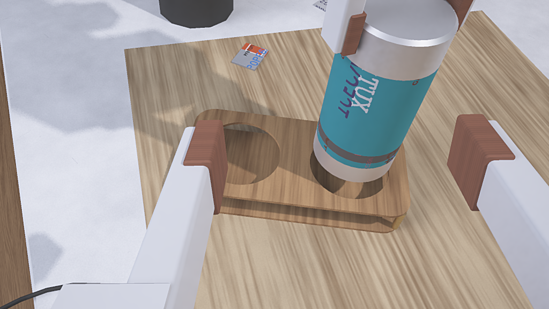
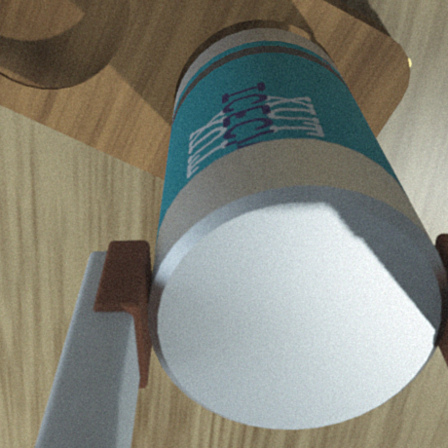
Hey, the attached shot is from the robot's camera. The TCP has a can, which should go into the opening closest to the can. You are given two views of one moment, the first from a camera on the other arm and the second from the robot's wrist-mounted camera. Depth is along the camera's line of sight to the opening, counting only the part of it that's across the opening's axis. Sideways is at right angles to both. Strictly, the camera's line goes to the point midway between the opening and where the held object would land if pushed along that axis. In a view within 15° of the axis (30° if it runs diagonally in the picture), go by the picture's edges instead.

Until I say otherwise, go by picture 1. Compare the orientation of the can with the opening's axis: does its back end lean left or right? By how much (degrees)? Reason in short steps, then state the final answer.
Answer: Leading end at (352, 151)
50 mm back along its center line: (370, 99)
If it were straight, that would be at (370, 99)
The difference has a component of 0.3 px right
At about 1.67 px/mm, that's 0.3 / 1.67 = 0.2 mm
Its back end leans asin(0.2 / 50) = 0° that way
Answer: 0 degrees
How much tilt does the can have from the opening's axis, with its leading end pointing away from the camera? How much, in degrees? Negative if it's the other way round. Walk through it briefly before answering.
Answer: If it were straight, the can would be seen about 41° from end-on
It's seen about 41° from end-on
Its back end leans 41 - 41 = 0°
Answer: 0
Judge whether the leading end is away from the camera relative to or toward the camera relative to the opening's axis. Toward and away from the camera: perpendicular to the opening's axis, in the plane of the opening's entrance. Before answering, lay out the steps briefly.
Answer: Picture 1: leading end at (352, 151), opening at (349, 165)
Picture 2: leading end at (260, 116), opening at (257, 107)
Let g be the gap along the axis, d the offset away from picture 1's camera, and s the offset to the right in picture 1
s ≈ -1.3 mm
In picture 1 it looks 10.1 mm out along the axis: 0.64 g + 0.77 d = 10.1
In picture 2 it looks 2.8 mm out along the axis: 0.32 g - 0.55 d + 0.77 s = 2.8
Solving: g = 14.2 mm, d = 1.3 mm
Answer: away
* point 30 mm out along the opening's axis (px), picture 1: (359, 138)
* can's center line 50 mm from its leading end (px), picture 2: (271, 181)
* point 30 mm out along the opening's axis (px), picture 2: (263, 139)
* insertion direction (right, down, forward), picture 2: [0.02, -0.55, 0.84]
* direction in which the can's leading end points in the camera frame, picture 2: [0.02, -0.55, 0.83]
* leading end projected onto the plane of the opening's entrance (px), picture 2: (257, 102)
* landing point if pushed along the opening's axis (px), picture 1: (348, 163)
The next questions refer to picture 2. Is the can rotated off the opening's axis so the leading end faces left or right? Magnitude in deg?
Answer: 0 degrees
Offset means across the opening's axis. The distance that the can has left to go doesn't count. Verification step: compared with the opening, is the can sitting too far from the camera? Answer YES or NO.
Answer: NO
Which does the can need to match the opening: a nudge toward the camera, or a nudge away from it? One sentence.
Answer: It needs a nudge away from the camera.
